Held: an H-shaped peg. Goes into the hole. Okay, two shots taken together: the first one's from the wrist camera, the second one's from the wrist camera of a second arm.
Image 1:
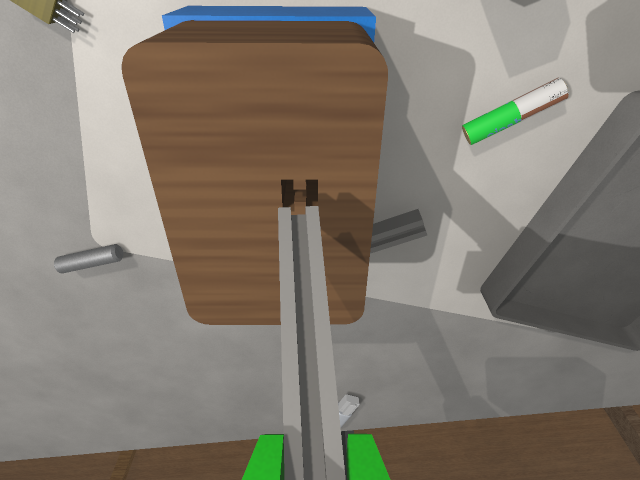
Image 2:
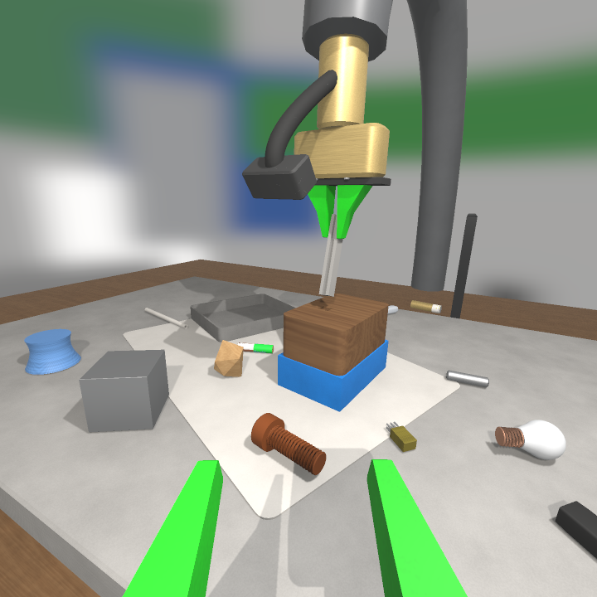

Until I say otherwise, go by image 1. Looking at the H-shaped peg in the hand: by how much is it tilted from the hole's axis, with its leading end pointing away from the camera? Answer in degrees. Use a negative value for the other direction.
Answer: -19
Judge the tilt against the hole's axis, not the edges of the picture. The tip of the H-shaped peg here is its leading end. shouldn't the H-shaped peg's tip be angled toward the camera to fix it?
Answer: no
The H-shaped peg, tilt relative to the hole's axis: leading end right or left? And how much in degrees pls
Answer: Left, 6°
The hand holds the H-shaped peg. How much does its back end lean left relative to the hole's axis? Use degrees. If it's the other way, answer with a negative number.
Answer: -6
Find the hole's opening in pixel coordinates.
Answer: (299, 195)
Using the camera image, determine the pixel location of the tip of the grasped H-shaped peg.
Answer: (298, 219)
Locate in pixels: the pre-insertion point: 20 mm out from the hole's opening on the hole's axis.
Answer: (297, 231)
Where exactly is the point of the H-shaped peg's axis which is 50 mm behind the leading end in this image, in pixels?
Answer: (309, 402)
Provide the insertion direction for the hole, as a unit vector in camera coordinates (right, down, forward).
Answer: [-0.01, -0.59, 0.81]
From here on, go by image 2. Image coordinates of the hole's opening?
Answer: (325, 308)
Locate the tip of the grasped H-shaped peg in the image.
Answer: (326, 295)
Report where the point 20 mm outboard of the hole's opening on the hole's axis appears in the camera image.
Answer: (326, 289)
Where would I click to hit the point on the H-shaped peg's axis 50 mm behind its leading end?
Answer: (334, 246)
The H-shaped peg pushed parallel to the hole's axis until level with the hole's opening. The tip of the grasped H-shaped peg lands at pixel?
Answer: (325, 308)
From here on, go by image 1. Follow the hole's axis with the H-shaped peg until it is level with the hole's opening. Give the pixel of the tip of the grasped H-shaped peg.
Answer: (300, 195)
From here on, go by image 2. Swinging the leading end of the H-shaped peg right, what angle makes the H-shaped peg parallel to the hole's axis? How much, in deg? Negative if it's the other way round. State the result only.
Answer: 6
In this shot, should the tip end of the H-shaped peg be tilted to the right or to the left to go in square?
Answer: It should be tilted to the right.
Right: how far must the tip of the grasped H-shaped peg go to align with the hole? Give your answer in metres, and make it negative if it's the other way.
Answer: 0.0001
